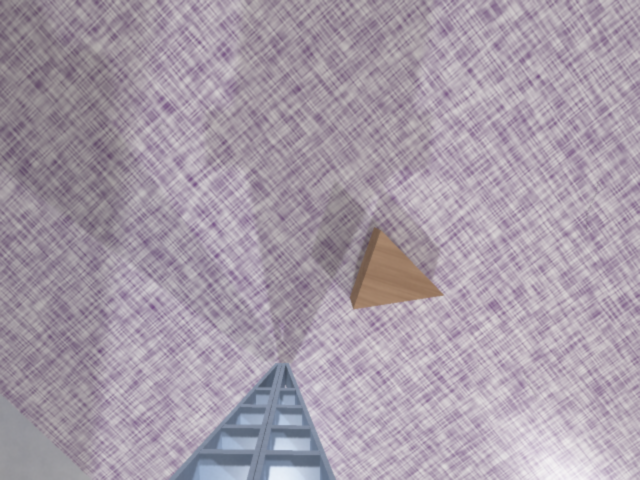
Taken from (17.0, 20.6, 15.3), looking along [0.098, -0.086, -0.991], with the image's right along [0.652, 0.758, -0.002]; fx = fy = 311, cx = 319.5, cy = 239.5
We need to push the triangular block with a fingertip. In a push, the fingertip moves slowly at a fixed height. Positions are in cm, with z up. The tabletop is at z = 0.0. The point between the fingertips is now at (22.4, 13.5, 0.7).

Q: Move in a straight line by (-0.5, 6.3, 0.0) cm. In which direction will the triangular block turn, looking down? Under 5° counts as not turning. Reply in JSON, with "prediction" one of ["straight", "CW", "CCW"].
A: {"prediction": "CW"}
